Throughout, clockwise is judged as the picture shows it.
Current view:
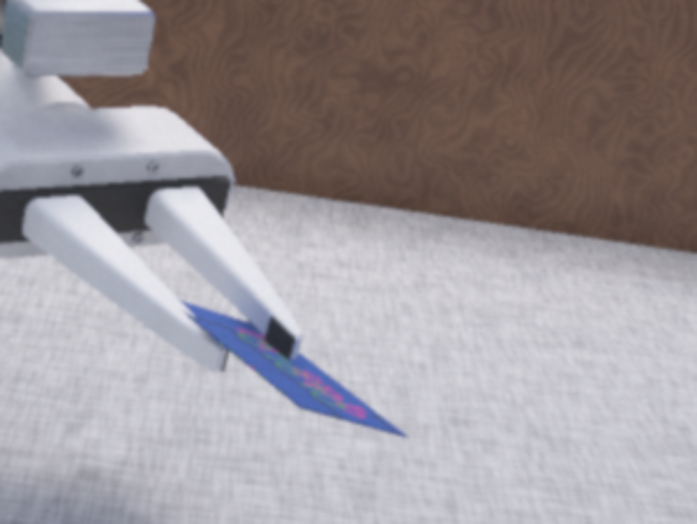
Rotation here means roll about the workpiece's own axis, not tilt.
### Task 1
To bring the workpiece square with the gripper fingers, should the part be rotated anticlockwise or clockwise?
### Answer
Anticlockwise

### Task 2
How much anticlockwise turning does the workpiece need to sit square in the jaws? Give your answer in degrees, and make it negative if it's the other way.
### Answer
21
